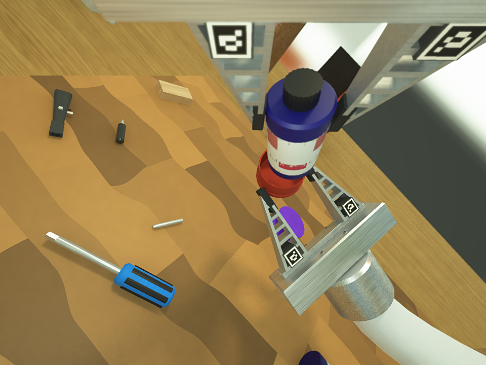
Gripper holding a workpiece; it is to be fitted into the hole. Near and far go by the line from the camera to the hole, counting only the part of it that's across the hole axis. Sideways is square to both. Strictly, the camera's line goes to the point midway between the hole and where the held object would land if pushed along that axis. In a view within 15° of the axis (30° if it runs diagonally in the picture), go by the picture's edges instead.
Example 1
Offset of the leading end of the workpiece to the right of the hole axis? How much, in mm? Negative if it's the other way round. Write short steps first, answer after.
Leading end at (290, 159), hole at (282, 165)
Gap along the axis ≈ 14.3 mm
Pushed straight in, it lands at (288, 166)
Its miss has a component of 5.0 px to the right
Scale that way ≈ 1.0 px/mm
Offset = 5.0 / 1.0 = 5.0 mm
Final answer: +5.0

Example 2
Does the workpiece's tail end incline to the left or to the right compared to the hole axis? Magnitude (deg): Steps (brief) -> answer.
Leading end at (290, 159)
50 mm back along its center line: (296, 127)
If it were straight, that would be at (304, 127)
The difference has a component of 7.6 px to the left
At about 1.39 px/mm, that's 7.6 / 1.39 = 5.5 mm
Its tail end leans asin(5.5 / 50) = 6° that way, so its leading end points to the right
Final answer: 6° left
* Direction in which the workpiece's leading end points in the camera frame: [0.13, 0.37, 0.92]
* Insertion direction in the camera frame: [0.02, 0.37, 0.93]
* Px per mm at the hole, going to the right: 1.0
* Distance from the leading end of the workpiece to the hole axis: 5.2 mm
